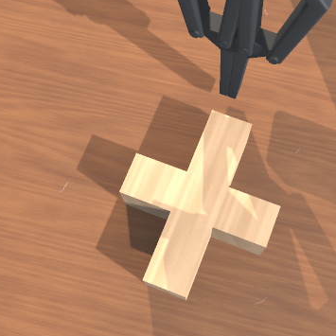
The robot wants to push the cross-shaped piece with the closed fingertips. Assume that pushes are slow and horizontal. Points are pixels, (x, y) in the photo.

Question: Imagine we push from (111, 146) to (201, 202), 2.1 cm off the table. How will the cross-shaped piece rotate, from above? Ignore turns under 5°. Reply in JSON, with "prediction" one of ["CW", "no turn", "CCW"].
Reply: {"prediction": "no turn"}
